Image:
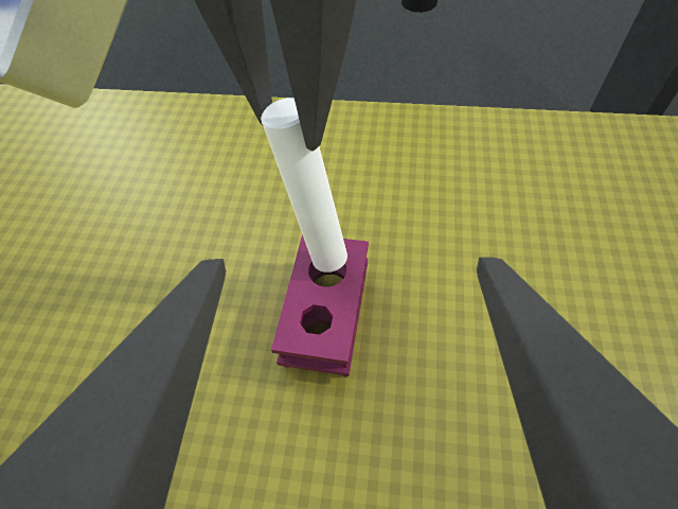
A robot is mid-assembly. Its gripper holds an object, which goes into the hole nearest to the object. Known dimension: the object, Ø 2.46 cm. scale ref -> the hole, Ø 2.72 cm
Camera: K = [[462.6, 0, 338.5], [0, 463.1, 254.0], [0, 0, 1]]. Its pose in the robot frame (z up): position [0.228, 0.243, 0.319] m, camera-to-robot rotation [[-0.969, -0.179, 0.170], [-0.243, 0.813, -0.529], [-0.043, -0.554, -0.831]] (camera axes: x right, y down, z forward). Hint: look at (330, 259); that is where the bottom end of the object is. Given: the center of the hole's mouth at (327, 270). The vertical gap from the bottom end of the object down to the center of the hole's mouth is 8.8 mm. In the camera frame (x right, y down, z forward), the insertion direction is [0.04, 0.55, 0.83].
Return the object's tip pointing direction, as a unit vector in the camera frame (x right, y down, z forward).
[0.17, 0.62, 0.77]

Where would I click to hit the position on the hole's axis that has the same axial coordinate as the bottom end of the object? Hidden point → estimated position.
(326, 263)

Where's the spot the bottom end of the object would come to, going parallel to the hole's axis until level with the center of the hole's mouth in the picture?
(330, 265)

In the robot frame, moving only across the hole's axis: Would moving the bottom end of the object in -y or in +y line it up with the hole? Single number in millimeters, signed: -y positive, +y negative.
-4.1

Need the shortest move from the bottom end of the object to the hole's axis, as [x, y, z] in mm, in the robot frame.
[1.6, 4.1, 0.0]

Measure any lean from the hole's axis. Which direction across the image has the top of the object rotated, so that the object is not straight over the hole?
Left

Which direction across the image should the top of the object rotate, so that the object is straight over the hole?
Right

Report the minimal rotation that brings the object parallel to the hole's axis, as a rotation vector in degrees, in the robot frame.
[-3, -9, 0]

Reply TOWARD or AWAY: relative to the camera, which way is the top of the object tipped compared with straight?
AWAY

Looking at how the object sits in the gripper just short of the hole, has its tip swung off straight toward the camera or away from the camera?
Its tip has swung 6° toward the camera.

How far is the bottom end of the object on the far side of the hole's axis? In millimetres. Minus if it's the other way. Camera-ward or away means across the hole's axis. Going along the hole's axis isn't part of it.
+3.3

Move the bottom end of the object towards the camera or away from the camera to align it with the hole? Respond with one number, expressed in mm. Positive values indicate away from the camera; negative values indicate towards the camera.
-3.3

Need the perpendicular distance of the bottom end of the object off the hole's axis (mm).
4.4
